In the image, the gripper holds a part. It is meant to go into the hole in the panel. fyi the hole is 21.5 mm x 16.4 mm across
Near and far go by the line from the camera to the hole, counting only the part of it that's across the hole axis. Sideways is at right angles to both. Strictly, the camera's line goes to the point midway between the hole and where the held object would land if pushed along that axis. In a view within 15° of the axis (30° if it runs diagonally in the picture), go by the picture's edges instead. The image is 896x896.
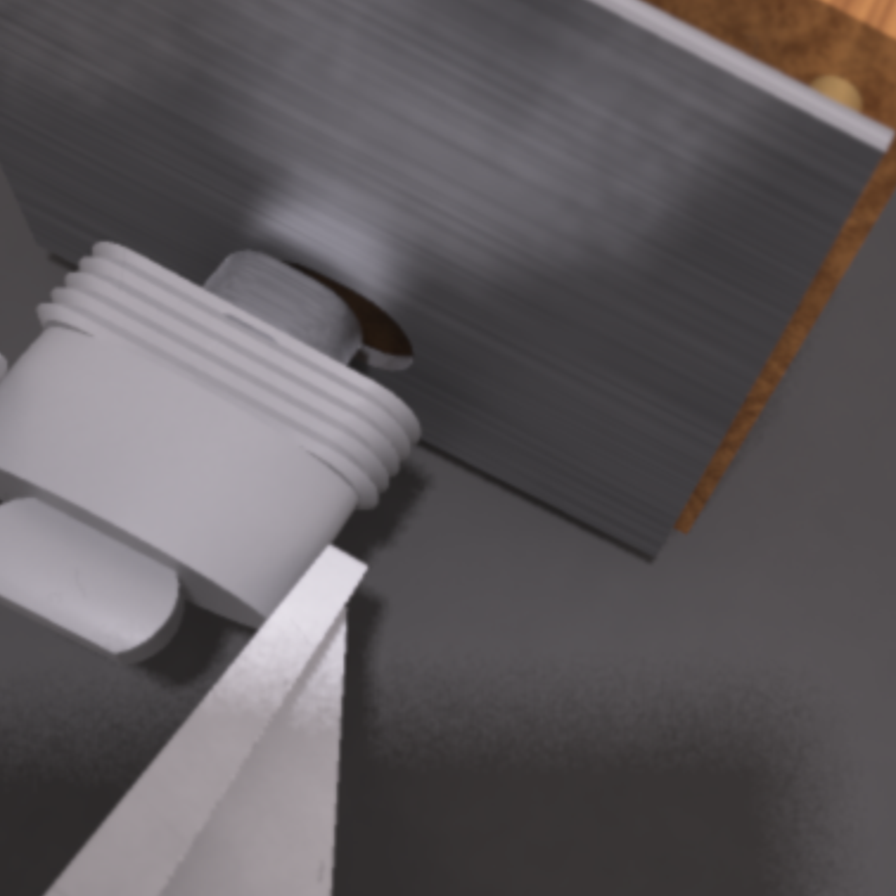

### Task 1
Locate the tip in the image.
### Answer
(297, 299)

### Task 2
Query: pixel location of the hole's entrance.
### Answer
(338, 317)

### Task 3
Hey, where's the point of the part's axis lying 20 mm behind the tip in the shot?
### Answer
(202, 421)

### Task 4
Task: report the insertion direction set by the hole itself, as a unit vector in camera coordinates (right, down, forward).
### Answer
[0.39, -0.79, 0.48]

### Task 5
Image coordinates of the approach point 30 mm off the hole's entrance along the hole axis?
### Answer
(197, 505)

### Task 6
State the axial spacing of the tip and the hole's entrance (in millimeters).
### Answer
1.5

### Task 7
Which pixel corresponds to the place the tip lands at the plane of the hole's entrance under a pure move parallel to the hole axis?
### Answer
(304, 290)

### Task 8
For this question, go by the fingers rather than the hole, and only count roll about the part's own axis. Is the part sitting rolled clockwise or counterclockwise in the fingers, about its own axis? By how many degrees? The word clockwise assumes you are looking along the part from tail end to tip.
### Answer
7° counterclockwise

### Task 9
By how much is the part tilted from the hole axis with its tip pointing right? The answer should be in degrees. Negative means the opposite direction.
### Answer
0

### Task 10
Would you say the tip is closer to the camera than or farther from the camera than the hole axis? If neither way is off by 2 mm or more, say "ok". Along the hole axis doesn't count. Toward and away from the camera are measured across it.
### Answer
ok
